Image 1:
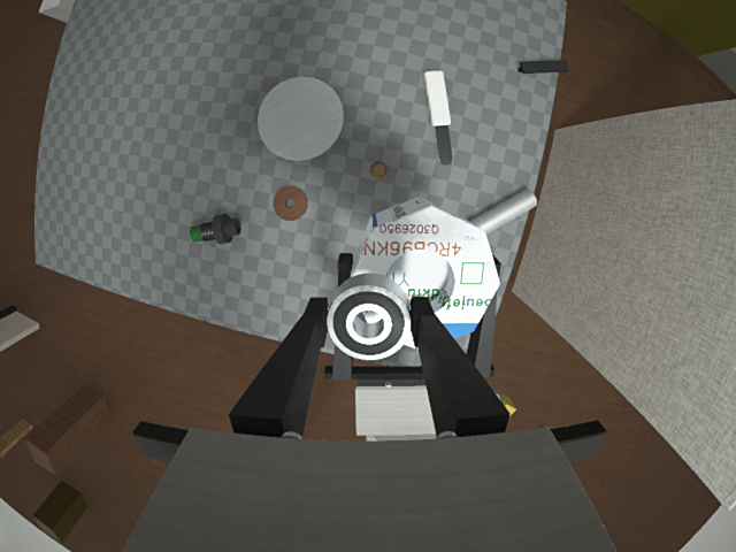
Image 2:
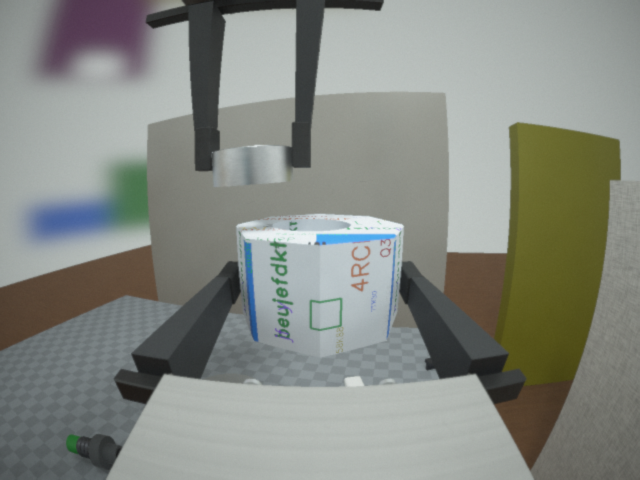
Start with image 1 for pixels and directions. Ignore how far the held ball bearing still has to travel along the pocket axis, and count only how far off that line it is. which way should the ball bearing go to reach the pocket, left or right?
right
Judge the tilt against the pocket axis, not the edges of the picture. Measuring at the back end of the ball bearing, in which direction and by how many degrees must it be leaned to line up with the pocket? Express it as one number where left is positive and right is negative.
-3°
